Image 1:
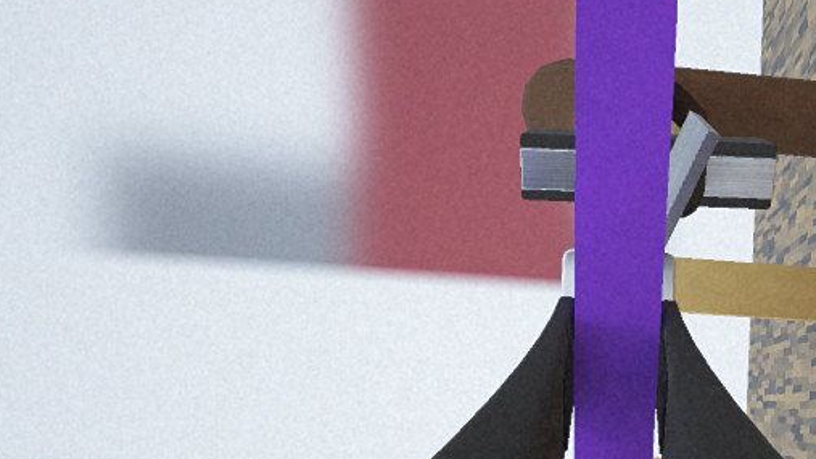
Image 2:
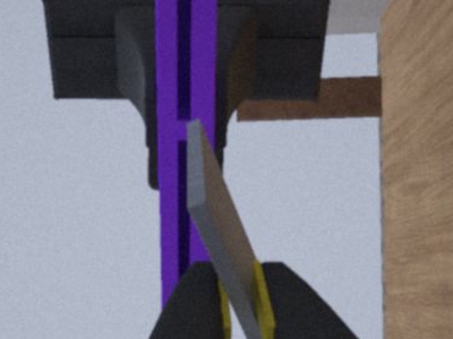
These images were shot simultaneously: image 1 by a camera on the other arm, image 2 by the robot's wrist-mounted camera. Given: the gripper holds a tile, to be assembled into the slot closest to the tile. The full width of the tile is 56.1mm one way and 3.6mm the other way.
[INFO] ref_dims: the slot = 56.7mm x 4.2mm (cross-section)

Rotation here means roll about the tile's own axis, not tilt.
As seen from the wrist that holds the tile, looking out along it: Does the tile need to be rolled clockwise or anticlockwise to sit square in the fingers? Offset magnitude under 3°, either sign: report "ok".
clockwise
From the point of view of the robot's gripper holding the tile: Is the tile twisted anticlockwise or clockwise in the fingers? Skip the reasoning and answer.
anticlockwise
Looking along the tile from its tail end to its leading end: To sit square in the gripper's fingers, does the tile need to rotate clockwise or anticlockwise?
clockwise
